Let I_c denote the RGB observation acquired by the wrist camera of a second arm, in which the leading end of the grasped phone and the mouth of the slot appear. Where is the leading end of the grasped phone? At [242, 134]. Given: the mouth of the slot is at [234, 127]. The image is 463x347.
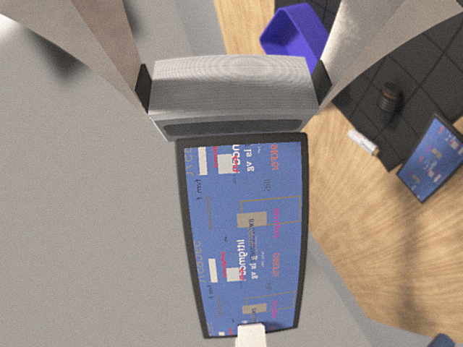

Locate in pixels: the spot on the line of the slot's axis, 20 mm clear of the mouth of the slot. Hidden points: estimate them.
[236, 165]
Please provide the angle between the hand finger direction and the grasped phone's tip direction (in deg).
18.4 deg
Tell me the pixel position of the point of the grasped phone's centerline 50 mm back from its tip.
[247, 230]
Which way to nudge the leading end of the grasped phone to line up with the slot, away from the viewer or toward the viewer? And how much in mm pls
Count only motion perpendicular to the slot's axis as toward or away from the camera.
away, 1 mm
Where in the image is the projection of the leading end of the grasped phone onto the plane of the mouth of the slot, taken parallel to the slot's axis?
[241, 125]
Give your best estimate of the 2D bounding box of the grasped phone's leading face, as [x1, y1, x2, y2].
[177, 131, 304, 139]
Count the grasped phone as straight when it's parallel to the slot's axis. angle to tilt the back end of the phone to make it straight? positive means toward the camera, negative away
+18.4°
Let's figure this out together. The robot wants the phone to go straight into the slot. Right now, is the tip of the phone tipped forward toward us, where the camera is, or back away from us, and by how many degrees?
Forward toward us, 18.4 degrees.
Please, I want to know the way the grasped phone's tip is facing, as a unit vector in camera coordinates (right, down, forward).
[-0.06, -0.99, -0.09]
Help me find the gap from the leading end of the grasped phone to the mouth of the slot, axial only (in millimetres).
5 mm
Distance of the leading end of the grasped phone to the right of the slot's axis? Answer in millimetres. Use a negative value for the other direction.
+4
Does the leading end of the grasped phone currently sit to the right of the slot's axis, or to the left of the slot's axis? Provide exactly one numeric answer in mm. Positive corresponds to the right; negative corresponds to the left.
+4
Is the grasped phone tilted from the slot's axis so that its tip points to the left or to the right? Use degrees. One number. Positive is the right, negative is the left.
+1.1
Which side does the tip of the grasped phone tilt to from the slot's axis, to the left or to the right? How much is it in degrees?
right, 1.1 deg
